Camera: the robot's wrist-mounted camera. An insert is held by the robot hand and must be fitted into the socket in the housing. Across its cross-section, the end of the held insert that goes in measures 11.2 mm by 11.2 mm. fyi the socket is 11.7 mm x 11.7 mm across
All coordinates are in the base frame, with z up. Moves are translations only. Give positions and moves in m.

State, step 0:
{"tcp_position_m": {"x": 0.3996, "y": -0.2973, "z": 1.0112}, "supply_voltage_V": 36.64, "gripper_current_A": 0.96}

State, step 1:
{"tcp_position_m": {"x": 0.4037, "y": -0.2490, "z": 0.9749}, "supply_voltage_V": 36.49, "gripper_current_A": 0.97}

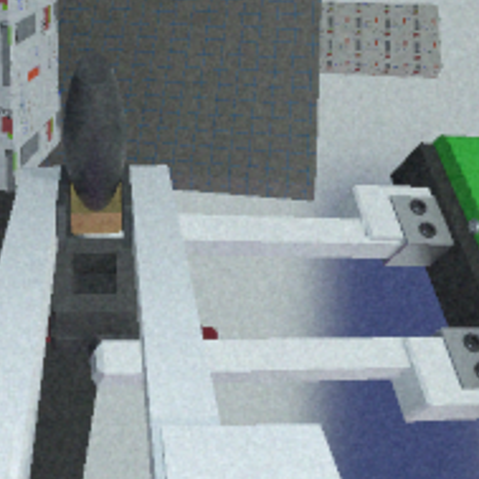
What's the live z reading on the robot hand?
0.9749 m
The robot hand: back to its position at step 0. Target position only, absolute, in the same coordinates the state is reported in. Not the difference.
{"x": 0.3996, "y": -0.2973, "z": 1.0112}
